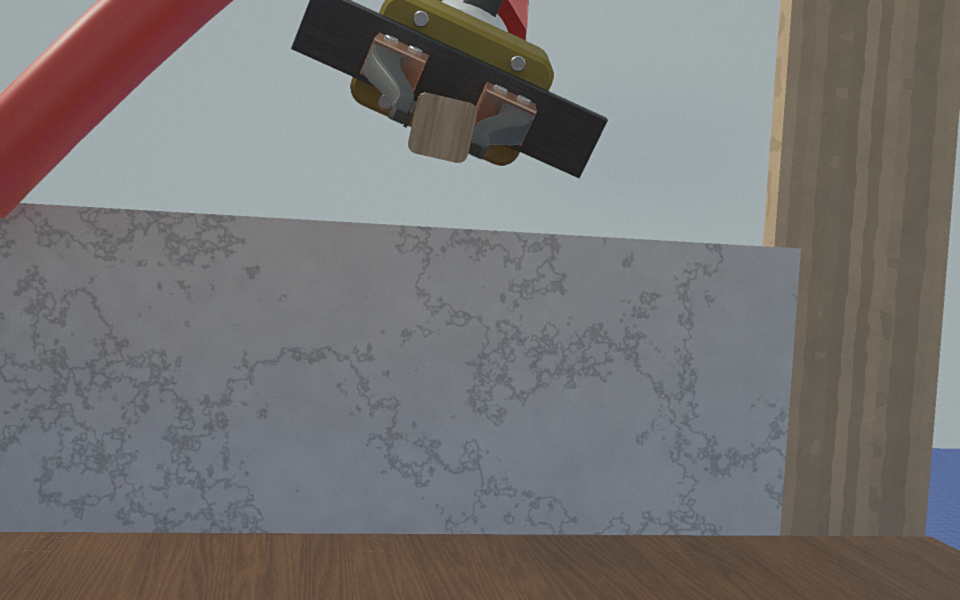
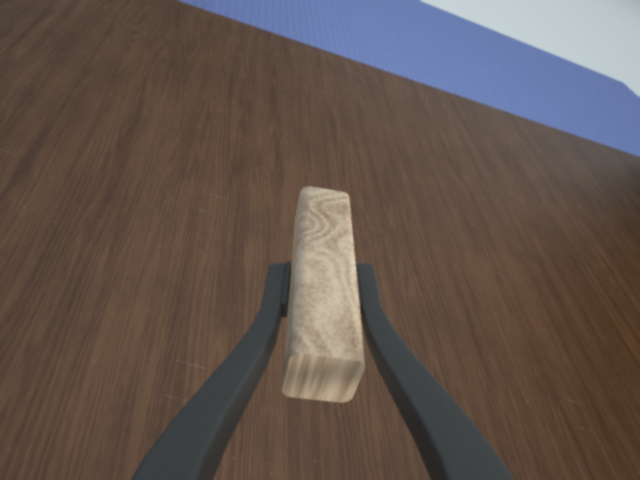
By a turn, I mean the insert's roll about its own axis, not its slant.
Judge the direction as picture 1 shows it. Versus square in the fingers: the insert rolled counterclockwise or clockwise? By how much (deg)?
counterclockwise, 11°
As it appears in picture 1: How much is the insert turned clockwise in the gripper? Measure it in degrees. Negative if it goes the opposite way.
-11
